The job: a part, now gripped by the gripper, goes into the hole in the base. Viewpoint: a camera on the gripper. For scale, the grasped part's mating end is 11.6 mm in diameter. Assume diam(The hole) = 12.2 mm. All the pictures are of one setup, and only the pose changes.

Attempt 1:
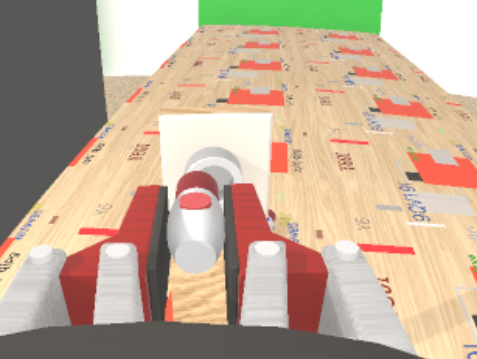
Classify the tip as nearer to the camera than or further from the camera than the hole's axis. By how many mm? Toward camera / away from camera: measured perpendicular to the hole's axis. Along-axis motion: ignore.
nearer, 5.1 mm
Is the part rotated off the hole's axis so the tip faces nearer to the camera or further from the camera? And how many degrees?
0°
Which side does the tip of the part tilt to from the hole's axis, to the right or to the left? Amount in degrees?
right, 1°
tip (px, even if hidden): (197, 188)

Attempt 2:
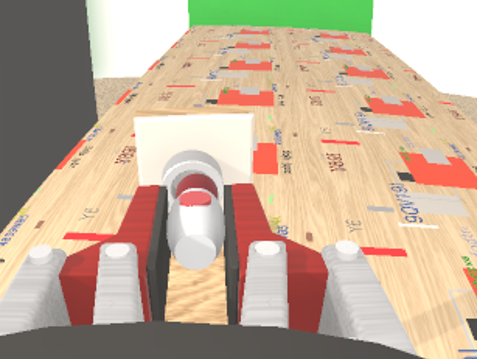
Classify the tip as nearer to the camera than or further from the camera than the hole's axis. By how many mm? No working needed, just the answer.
nearer, 1.7 mm
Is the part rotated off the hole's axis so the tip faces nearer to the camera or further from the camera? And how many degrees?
further, 4°
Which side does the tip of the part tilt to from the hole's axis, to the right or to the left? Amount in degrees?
right, 2°
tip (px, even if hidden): (197, 191)
